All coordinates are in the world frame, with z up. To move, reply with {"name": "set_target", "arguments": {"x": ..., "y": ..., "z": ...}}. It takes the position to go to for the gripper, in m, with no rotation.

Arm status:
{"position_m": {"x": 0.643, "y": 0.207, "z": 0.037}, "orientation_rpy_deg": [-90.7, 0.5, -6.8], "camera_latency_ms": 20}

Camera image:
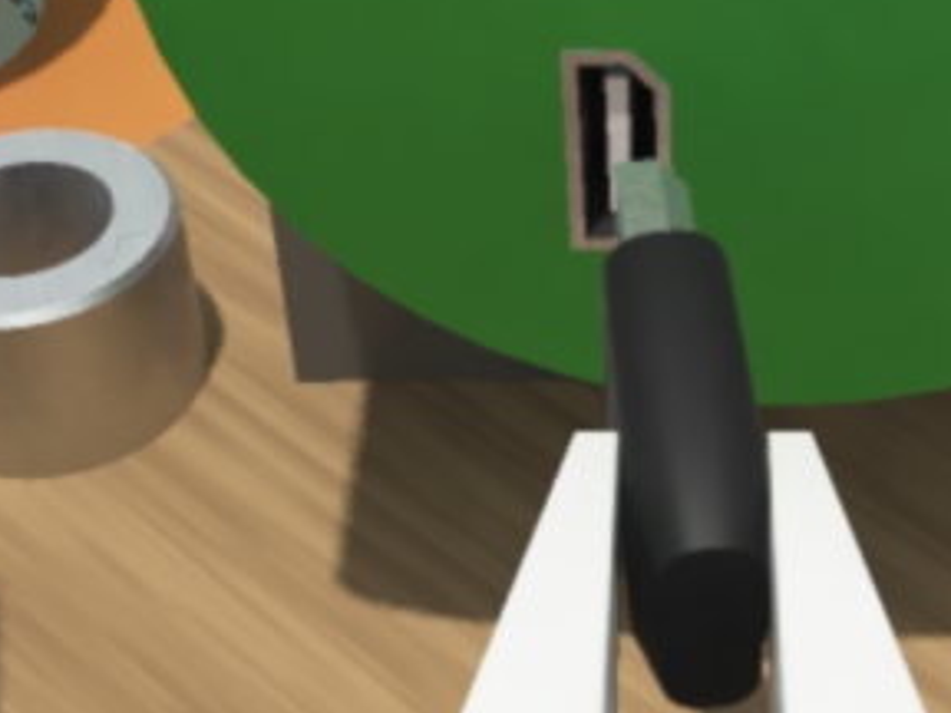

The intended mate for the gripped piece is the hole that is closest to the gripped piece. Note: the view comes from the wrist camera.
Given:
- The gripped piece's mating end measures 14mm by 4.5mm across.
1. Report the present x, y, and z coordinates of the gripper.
{"x": 0.643, "y": 0.207, "z": 0.037}
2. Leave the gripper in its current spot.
{"name": "set_target", "arguments": {"x": 0.643, "y": 0.207, "z": 0.037}}
